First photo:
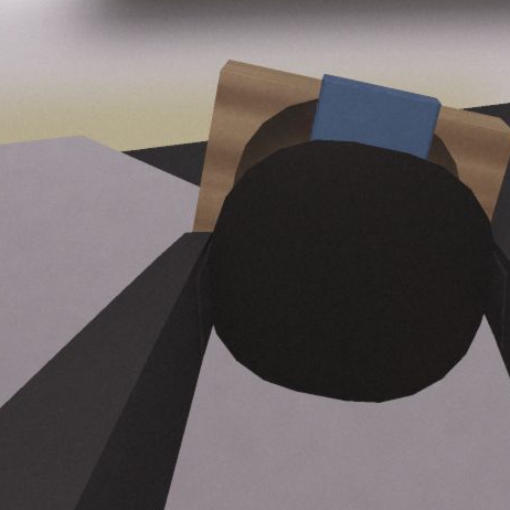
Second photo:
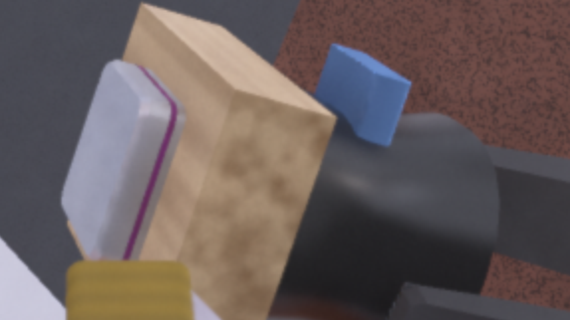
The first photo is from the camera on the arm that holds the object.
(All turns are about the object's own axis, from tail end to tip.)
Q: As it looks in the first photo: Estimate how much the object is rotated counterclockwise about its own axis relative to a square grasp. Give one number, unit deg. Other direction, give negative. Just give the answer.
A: -13

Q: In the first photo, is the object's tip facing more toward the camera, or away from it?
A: Away
